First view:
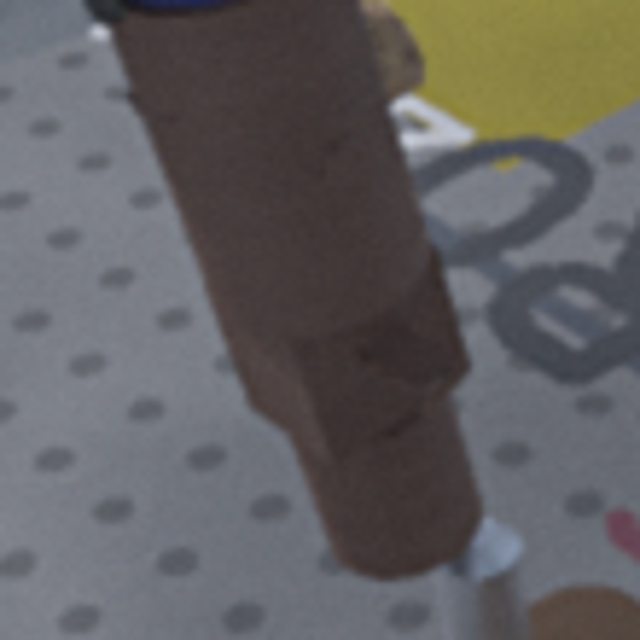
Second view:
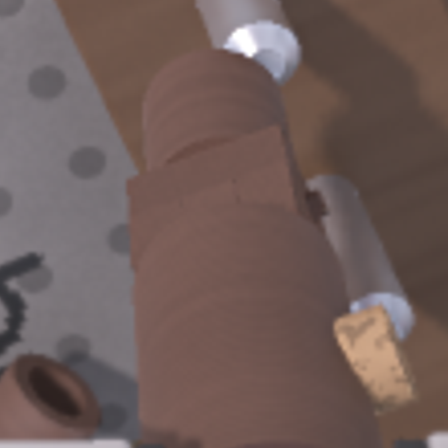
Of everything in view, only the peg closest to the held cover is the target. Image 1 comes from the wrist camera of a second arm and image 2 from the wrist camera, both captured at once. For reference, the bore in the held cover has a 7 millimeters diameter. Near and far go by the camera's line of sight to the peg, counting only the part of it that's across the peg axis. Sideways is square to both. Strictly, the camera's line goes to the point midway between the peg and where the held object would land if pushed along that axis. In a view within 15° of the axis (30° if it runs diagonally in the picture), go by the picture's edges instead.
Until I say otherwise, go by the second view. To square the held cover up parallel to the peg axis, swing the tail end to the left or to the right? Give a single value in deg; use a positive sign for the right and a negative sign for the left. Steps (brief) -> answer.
Leading end at (212,108)
30 mm back along its center line: (248,358)
If it were straight, that would be at (300,354)
The difference has a component of 49.9 px to the left
At about 15.75 px/mm, that's 49.9 / 15.75 = 3.2 mm
Its tail end leans asin(3.2 / 30) = 6° that way, so its leading end points to the right
Answer: +6
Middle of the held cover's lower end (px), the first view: (407,526)
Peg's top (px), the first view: (473,531)
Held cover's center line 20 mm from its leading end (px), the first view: (332,303)
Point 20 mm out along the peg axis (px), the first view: (439,306)
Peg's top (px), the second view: (264,67)
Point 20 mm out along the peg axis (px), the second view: (324,209)
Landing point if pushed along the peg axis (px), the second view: (204,86)
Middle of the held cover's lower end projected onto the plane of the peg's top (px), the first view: (413,562)
